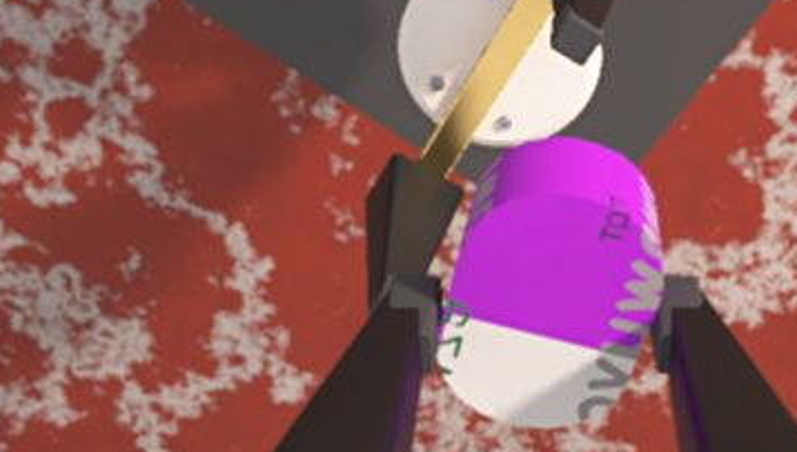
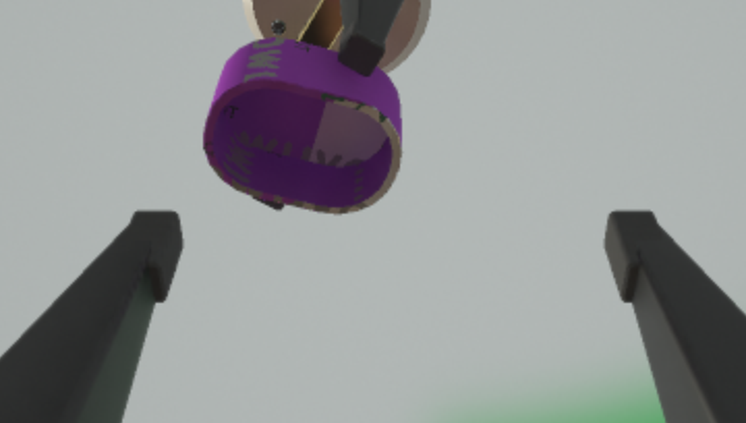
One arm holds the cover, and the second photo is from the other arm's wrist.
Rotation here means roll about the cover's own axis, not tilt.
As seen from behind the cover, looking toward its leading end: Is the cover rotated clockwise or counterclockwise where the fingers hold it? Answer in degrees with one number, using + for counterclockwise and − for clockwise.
-15
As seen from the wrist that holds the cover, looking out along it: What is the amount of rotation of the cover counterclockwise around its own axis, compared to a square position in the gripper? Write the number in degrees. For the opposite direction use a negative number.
-15
